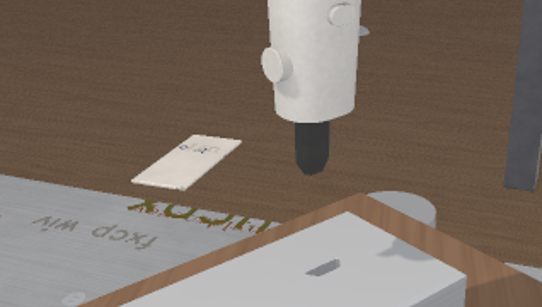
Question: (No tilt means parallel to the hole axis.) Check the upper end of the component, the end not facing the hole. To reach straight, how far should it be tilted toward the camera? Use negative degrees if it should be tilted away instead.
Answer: -2.5°
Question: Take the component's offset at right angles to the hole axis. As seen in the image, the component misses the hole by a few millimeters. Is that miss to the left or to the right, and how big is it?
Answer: To the left, 1.1 mm
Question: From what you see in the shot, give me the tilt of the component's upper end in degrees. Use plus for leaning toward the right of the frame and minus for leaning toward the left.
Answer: 1.9°
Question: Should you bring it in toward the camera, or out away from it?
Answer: Out away from it
